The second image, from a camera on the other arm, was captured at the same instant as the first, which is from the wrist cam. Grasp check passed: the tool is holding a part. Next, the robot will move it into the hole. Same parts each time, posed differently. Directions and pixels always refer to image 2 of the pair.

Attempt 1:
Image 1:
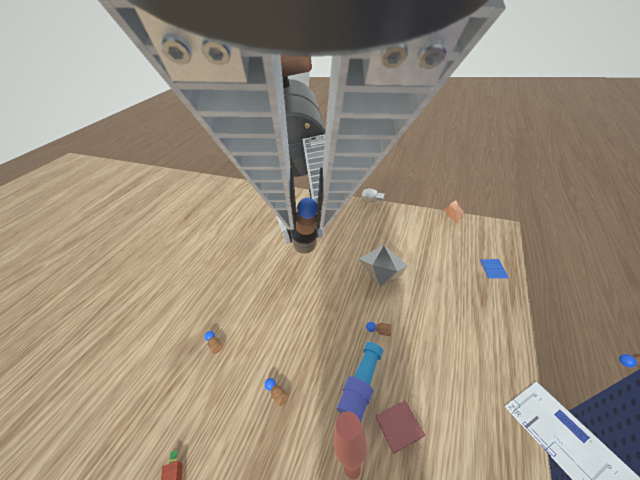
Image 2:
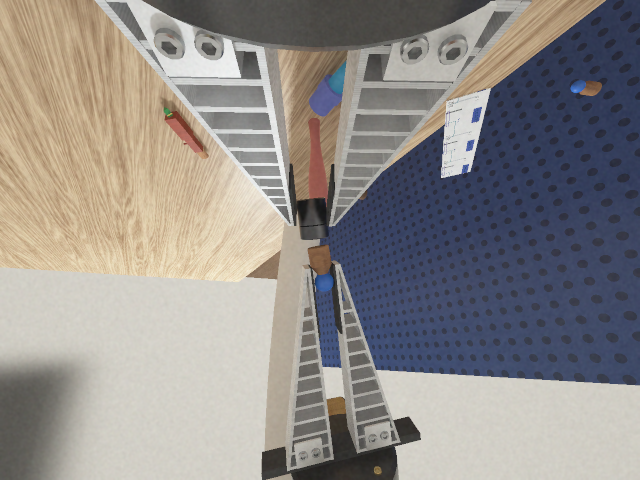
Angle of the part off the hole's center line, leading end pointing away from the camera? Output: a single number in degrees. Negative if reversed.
5
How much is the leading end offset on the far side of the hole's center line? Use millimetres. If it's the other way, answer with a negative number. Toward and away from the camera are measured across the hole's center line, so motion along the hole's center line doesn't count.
-2
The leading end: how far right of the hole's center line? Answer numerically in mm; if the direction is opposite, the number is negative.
1
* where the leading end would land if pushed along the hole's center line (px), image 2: x=316, y=237

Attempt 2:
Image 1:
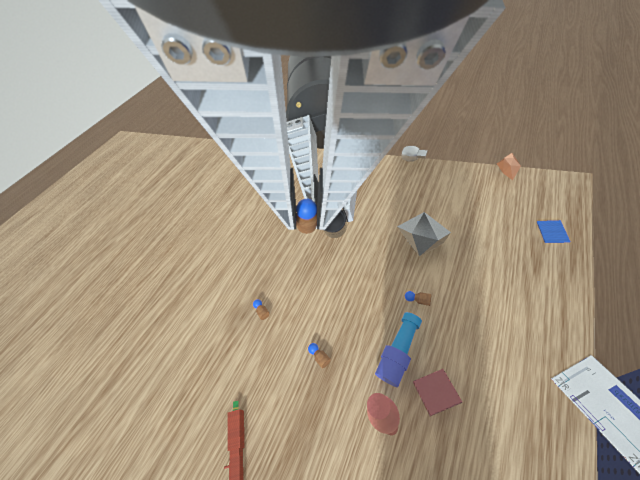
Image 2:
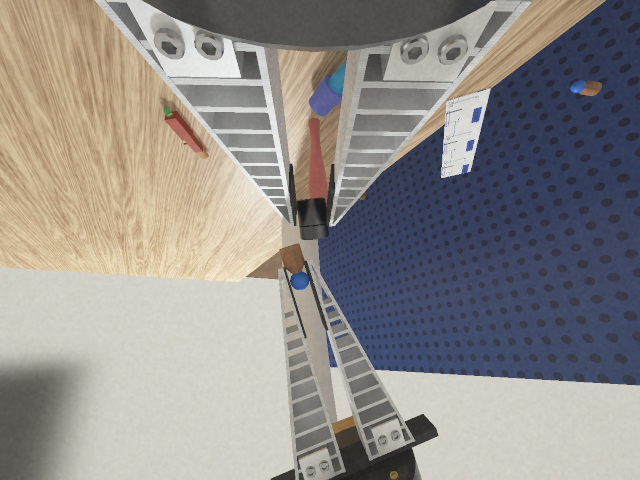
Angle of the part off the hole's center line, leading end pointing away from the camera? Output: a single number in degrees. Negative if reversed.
10
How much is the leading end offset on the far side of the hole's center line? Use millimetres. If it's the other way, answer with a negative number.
2
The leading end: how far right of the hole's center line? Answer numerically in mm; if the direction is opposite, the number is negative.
-17
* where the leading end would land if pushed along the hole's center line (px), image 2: x=288, y=240

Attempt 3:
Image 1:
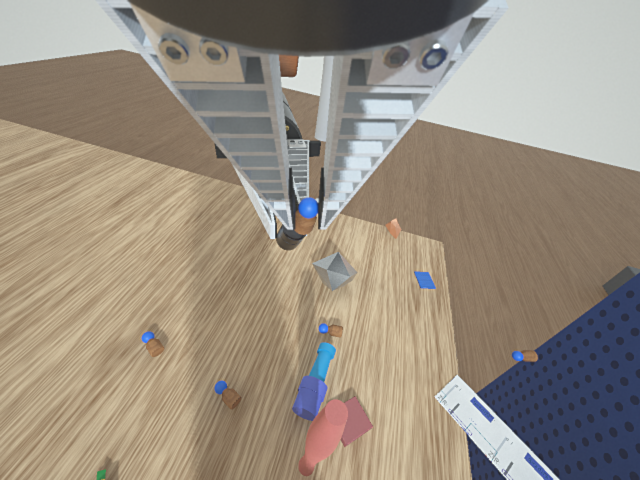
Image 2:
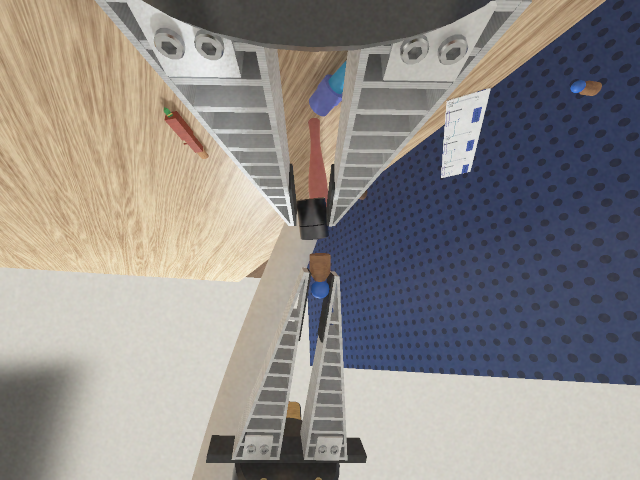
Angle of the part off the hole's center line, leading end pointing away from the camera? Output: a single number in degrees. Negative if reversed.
6
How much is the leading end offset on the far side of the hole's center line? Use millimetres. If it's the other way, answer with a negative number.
3
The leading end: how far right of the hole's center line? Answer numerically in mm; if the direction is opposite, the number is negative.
2
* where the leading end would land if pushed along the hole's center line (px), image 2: x=317, y=236
